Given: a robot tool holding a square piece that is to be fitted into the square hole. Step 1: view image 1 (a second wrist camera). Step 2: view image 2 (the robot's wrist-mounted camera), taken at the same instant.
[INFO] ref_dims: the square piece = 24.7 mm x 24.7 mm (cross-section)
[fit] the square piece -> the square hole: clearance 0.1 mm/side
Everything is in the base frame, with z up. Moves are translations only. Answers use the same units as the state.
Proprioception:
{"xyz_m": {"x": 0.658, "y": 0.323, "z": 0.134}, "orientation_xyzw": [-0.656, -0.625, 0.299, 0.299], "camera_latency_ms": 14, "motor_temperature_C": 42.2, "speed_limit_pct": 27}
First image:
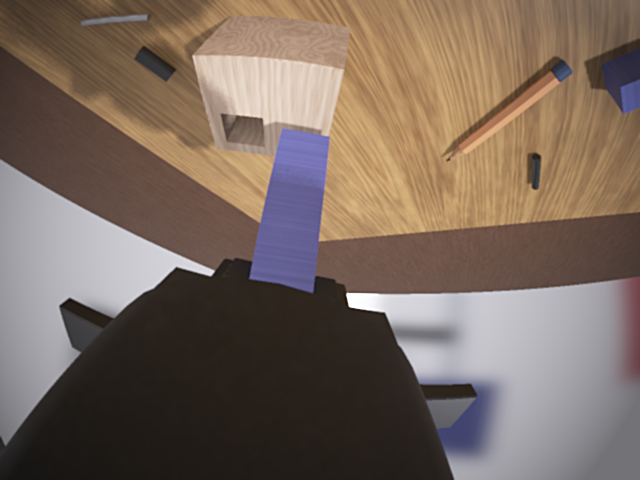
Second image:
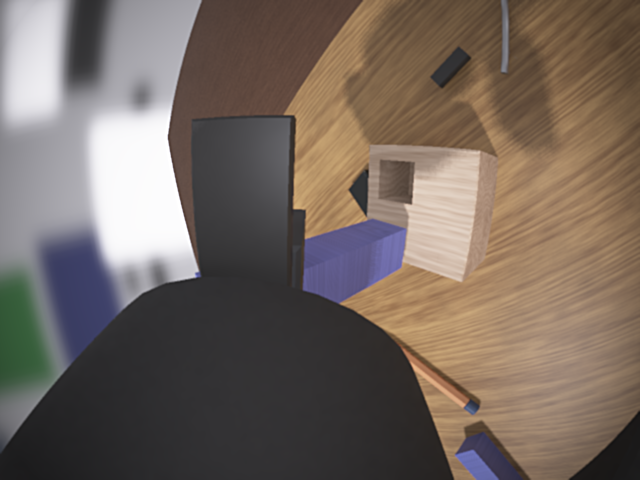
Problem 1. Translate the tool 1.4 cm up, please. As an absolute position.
{"x": 0.658, "y": 0.323, "z": 0.148}
